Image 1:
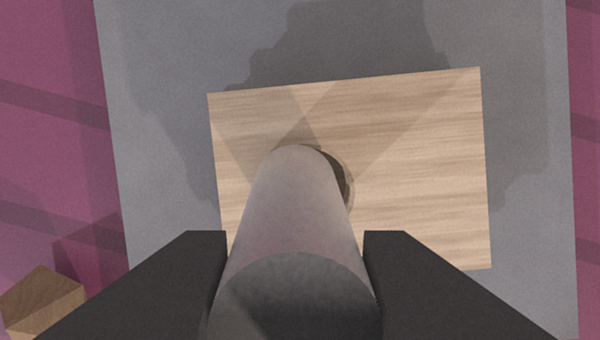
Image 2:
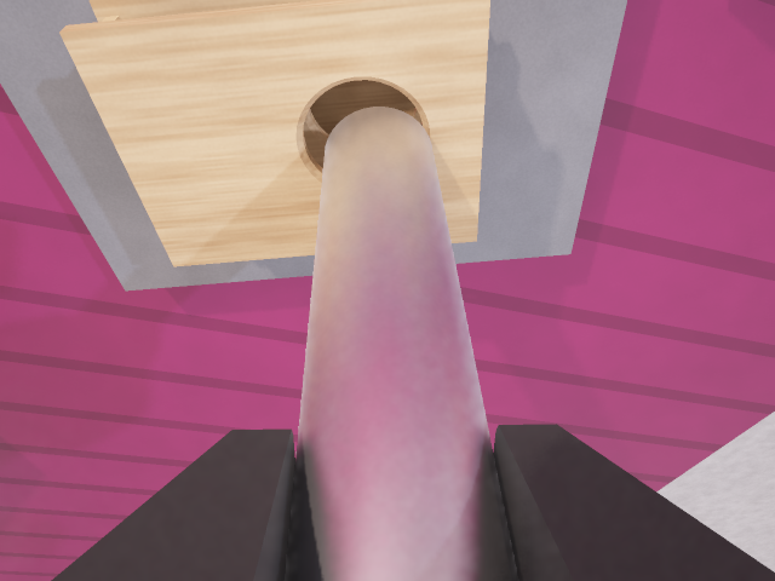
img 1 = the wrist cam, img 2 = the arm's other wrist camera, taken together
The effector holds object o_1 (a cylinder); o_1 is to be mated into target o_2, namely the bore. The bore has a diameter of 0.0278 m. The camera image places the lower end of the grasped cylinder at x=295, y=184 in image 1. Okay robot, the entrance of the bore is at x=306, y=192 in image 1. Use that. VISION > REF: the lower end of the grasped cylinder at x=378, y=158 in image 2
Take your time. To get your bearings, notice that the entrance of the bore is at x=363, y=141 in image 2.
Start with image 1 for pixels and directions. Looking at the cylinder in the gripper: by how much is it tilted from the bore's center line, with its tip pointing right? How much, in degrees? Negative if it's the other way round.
0

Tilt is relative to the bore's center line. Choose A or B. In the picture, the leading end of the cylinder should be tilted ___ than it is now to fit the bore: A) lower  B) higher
A

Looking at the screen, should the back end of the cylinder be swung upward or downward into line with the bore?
upward

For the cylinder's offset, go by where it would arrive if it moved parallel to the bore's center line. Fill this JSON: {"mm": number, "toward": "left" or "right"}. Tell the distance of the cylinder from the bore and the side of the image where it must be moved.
{"mm": 3.4, "toward": "right"}

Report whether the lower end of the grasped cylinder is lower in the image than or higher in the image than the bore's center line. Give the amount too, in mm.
Higher, 2.9 mm

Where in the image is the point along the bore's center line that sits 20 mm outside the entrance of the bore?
x=307, y=203

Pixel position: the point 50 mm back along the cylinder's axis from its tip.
x=295, y=228

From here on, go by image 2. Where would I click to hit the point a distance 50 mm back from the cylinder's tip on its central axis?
x=386, y=312

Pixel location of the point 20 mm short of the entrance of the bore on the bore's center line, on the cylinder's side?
x=364, y=193

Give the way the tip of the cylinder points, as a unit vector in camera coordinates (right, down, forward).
[-0.03, -0.67, 0.74]

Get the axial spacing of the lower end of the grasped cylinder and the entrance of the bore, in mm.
2.5 mm

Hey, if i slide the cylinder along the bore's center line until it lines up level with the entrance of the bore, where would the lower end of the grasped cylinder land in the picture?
x=378, y=152

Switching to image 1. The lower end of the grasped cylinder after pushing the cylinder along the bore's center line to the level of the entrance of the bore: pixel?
x=295, y=183

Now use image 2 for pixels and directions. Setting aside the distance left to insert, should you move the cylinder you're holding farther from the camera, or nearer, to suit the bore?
Nearer

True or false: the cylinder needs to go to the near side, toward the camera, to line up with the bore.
True
